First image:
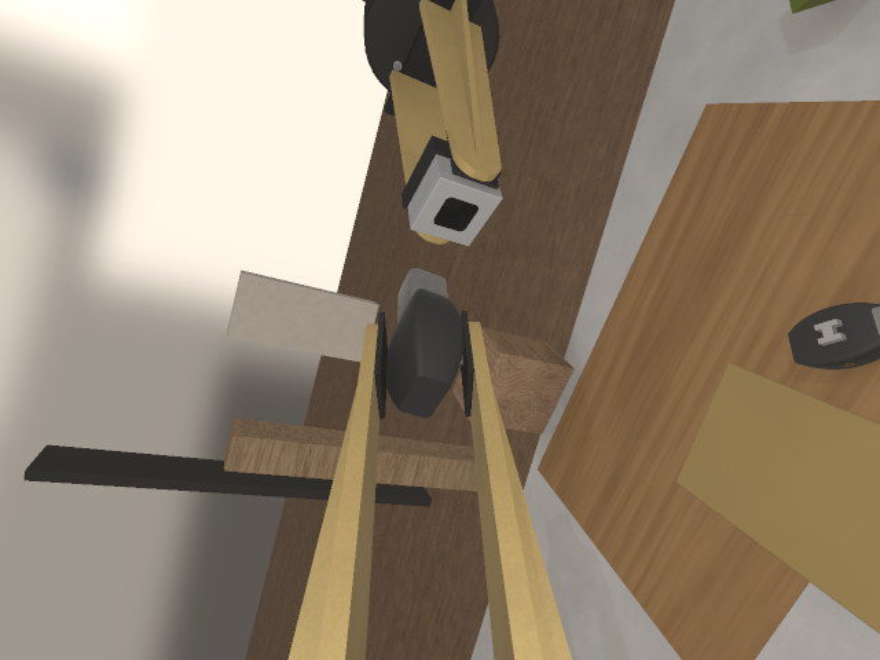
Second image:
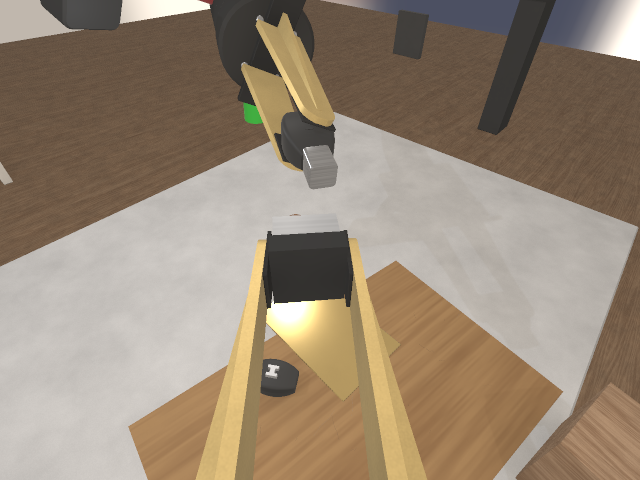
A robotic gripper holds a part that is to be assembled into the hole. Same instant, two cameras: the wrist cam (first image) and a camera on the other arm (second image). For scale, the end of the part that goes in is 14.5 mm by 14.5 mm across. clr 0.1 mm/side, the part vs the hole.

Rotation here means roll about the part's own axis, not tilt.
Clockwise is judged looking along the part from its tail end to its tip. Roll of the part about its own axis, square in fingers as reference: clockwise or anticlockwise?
Clockwise

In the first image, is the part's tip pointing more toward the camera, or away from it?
Away

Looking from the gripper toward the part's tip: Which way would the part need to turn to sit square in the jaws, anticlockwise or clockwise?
Anticlockwise
